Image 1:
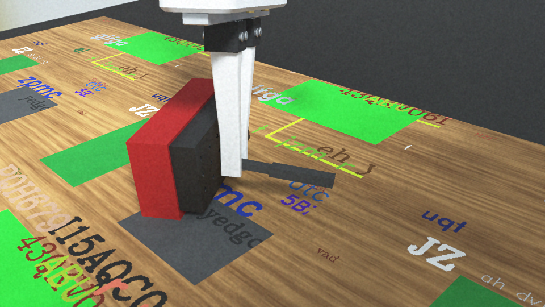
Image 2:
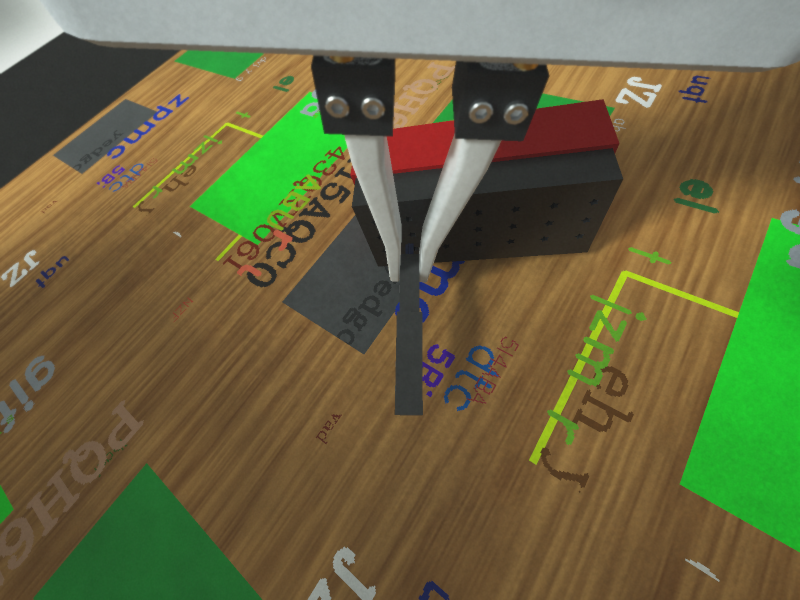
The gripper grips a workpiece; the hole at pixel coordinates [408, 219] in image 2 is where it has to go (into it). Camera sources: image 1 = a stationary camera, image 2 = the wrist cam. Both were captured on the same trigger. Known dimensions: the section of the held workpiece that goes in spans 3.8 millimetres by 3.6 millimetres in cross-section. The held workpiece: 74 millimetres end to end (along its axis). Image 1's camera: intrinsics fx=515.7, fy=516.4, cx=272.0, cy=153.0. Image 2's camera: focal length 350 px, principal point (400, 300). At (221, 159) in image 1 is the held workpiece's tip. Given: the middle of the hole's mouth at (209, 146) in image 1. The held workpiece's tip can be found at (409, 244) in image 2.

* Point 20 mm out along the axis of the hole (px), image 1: (238, 148)
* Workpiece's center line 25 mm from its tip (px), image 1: (258, 166)
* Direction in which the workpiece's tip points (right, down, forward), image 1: [-0.97, -0.18, 0.18]
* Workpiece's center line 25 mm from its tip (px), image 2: (409, 295)
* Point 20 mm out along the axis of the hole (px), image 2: (406, 256)
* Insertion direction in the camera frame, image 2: [0.04, -0.89, 0.46]
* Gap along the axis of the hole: 7.5 mm
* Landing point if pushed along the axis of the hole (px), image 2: (410, 231)
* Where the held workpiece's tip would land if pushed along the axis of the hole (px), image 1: (210, 159)

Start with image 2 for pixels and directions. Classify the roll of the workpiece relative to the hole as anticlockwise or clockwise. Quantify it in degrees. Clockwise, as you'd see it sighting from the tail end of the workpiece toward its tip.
Hard to tell from this view: somewhere between 44° clockwise and 3° clockwise. A closer look or another angle would help.

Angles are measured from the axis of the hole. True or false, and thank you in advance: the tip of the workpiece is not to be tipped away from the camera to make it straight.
False

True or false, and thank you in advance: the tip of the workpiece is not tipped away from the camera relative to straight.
True

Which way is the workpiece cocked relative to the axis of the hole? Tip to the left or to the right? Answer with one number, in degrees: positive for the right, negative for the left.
-1

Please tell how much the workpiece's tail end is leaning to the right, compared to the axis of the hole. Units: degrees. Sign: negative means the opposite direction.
+1

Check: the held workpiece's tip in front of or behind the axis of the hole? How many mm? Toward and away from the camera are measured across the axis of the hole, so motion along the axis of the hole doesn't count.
8.8 mm behind

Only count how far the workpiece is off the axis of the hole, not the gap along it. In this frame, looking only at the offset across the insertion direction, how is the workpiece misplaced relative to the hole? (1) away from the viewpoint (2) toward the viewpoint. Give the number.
1

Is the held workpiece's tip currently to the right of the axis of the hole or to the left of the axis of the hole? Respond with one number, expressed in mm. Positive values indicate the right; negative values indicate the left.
+1.1

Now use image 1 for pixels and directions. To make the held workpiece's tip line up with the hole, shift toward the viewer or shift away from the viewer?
Toward

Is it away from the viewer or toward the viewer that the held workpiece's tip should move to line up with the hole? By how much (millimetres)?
4.0 mm toward
